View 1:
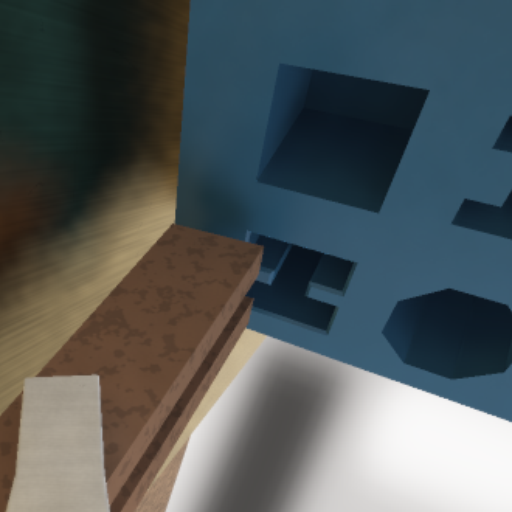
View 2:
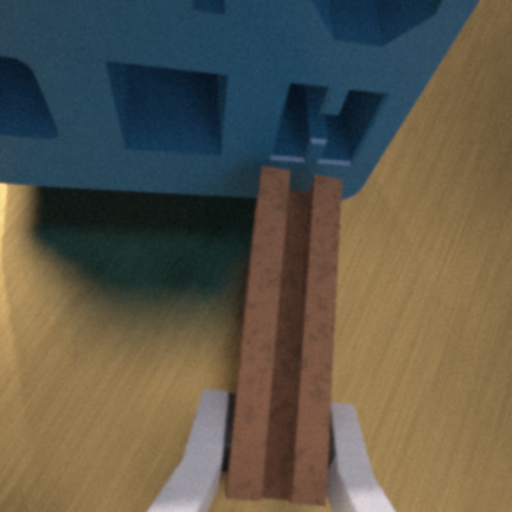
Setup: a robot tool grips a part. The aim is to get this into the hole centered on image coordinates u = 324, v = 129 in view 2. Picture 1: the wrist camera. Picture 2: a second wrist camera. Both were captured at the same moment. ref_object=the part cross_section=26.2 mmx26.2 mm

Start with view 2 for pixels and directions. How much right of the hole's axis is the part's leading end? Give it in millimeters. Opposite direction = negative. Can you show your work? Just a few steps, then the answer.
Tip at [295, 197], hole at [324, 129]
Gap along the axis ≈ 10.8 mm
Pushed straight in, it lands at [292, 171]
Its miss has a component of 35.2 px left
Scale that way ≈ 3.01 px/mm
Offset = 35.2 / 3.01 = 11.7 mm
Final answer: -11.7

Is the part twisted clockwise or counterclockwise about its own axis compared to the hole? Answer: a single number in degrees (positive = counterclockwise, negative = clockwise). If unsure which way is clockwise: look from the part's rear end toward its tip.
3

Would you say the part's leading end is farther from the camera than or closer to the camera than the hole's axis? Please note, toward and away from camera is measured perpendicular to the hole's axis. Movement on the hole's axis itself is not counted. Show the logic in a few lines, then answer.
View 2: tip at [295, 197], hole at [324, 129]
View 1: tip at [211, 274], hole at [288, 285]
Let g be the gap along the axis, d the offset away from view 2's camera, and s the offset to the right in view 2
s ≈ -11.7 mm
In view 2 it looks 18.9 mm out along the axis: 0.75 g + 0.66 d + 0.03 s = 18.9
In view 1 it looks -20.5 mm across the axis (right is positive): -0.89 d + 0.45 s = -20.5
Solving: g = 10.6 mm, d = 17.1 mm
Final answer: Farther

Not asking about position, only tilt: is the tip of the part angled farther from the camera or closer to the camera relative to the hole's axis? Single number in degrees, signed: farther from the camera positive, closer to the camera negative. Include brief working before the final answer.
If it were straight, the part would be seen about 56° from end-on
It's seen about 54° from end-on
Its rear end leans 56 - 54 = 2° closer to the camera, so its tip points farther from the camera
Final answer: 2
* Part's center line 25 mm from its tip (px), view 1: [175, 323]
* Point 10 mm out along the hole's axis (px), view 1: [276, 308]
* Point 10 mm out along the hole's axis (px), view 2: [327, 157]
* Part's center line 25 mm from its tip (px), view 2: [289, 262]
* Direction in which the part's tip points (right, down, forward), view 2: [0.08, -0.97, 0.25]
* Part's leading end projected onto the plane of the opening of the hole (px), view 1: [225, 251]
